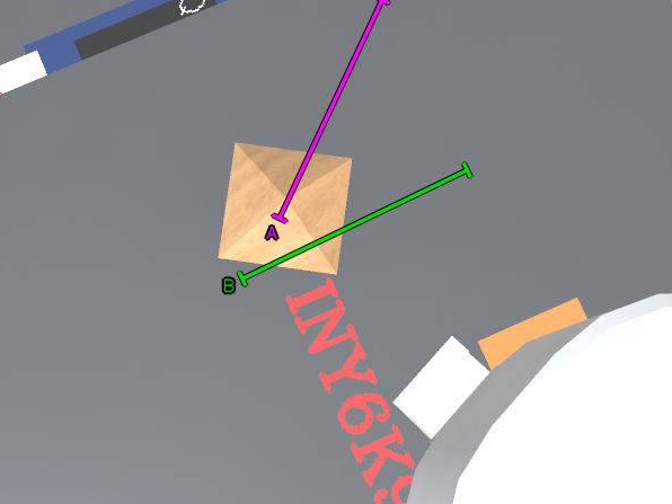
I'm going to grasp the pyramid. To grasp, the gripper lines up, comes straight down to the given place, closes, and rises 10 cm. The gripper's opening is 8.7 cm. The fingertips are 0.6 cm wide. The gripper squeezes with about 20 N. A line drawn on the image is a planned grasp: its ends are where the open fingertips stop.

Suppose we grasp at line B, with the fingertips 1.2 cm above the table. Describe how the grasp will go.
The fingers miss it, and close on air.
